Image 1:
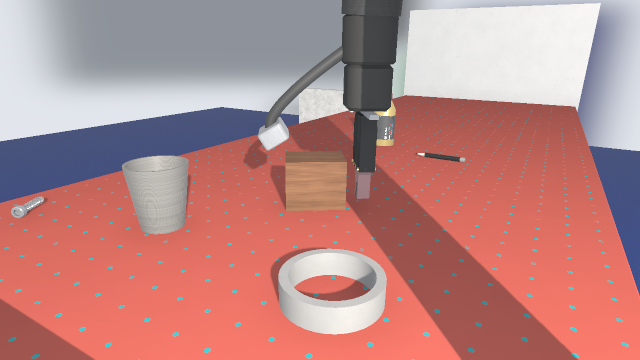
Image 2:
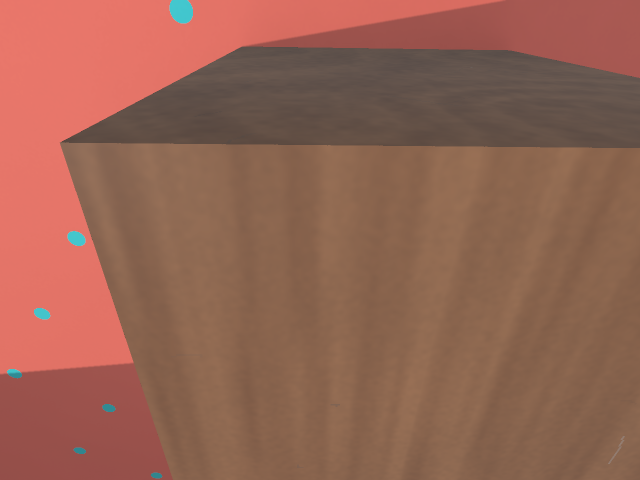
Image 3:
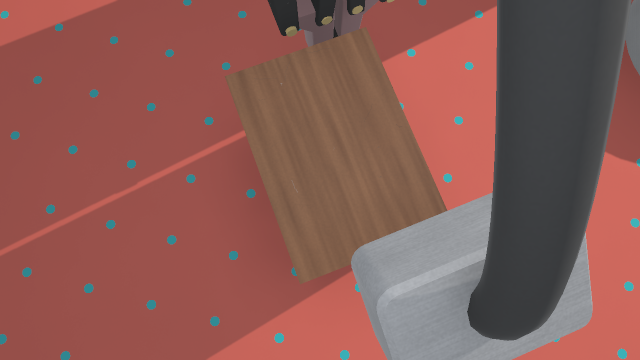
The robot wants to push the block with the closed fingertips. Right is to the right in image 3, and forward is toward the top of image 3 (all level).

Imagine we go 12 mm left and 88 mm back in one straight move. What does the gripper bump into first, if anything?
The block
